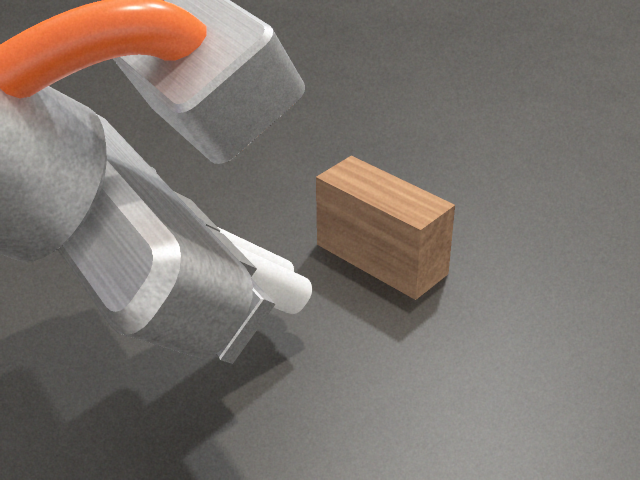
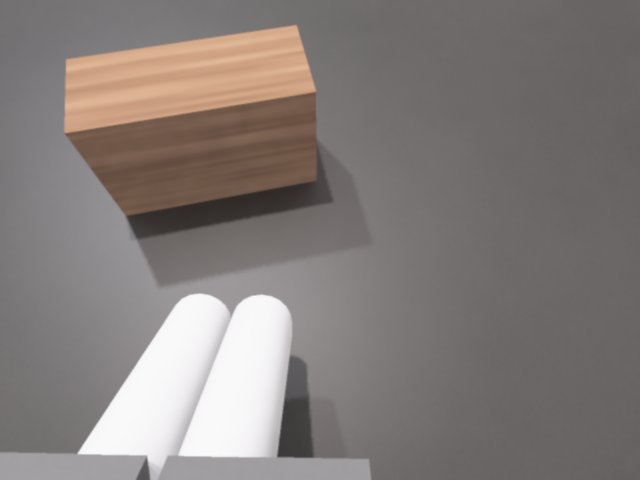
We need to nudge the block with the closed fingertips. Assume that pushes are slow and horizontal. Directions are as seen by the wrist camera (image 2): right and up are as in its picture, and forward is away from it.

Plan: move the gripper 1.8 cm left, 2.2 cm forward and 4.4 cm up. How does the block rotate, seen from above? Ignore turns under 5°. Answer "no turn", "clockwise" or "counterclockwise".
clockwise
